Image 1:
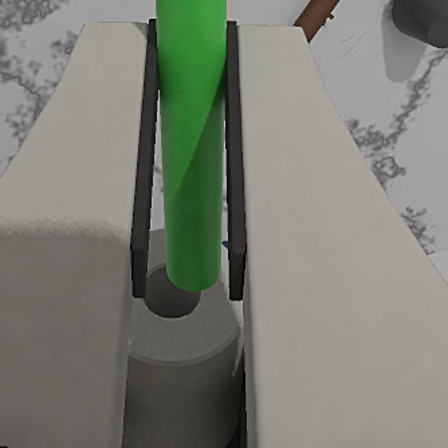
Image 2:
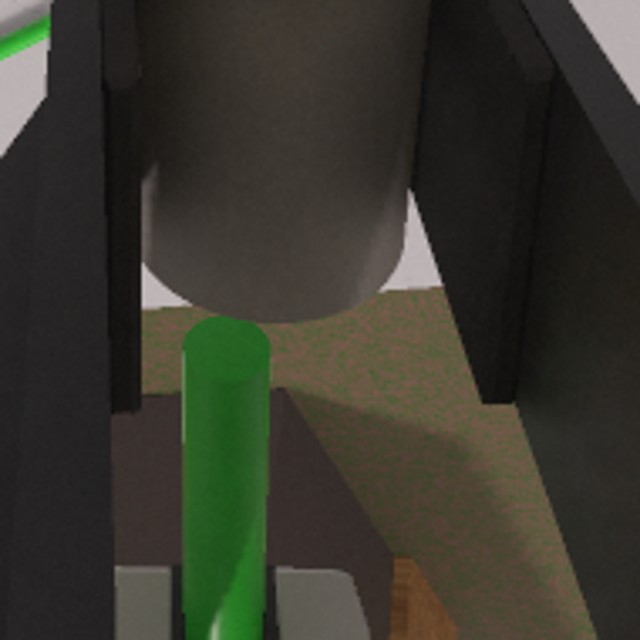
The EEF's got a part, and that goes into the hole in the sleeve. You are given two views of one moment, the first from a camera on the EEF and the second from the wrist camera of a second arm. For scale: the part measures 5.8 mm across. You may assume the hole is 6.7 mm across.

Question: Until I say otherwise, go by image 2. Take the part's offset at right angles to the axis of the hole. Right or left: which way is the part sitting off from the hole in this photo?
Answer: left
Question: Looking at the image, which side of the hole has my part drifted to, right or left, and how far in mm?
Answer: Left, 2 mm
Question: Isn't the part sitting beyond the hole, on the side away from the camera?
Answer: No
